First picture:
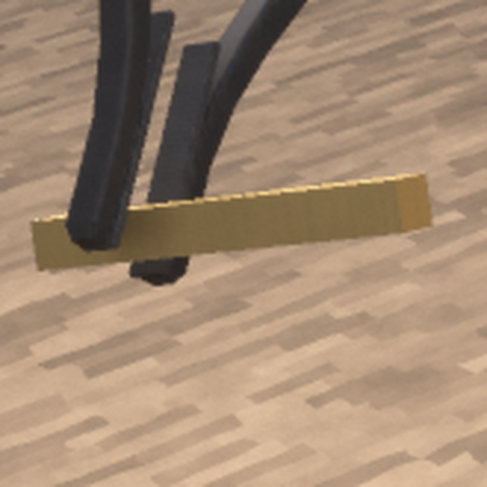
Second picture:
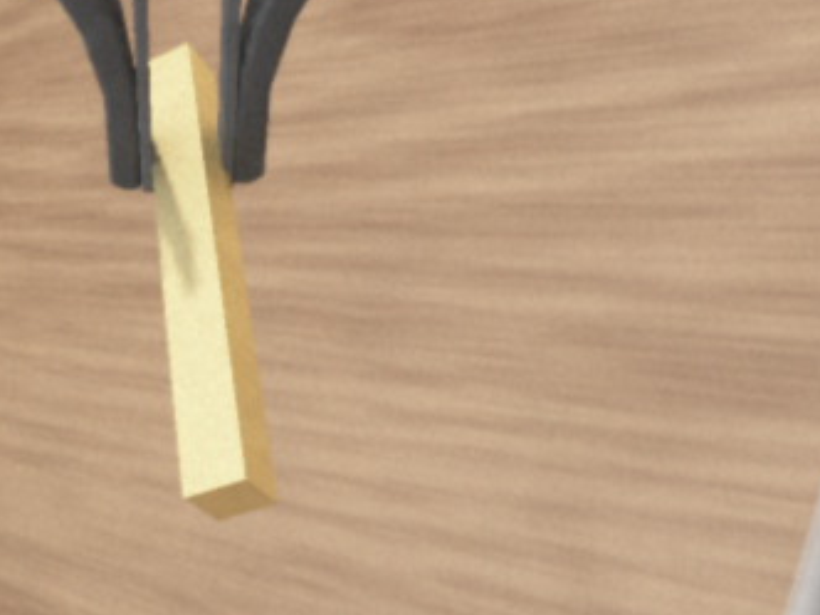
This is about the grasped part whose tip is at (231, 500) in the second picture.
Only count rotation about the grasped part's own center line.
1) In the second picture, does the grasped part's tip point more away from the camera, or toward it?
Toward

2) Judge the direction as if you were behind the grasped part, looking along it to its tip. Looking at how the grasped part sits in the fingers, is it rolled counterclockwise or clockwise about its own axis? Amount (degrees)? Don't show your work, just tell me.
Clockwise, 30°
